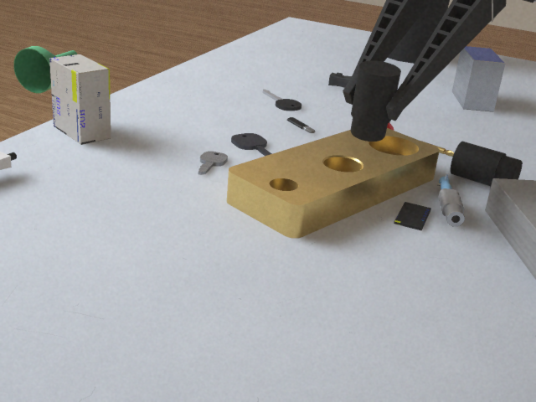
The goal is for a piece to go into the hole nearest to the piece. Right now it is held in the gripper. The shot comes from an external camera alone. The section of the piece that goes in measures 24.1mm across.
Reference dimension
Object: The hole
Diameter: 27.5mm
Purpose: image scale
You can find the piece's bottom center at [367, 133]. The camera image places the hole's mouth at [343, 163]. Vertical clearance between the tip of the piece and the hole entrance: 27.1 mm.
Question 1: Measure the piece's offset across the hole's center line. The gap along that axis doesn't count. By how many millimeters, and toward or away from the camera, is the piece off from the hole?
6.8 mm toward the camera.
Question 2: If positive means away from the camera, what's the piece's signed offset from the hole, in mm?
-6.8 mm
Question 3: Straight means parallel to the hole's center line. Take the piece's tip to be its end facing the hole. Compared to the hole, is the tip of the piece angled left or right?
Left.
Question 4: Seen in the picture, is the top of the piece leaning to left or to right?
right
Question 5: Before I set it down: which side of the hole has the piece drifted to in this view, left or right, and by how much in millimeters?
Right, 13.8 millimeters
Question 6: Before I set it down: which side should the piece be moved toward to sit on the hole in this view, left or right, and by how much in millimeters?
Left, 13.8 millimeters
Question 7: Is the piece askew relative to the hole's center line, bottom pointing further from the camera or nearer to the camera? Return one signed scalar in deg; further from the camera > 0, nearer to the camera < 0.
5
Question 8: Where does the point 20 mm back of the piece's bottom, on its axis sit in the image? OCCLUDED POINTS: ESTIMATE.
[372, 107]
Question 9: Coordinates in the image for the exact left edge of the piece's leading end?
[351, 131]
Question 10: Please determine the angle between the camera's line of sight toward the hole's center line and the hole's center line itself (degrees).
67°
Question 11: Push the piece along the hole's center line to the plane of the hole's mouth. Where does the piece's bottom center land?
[361, 169]
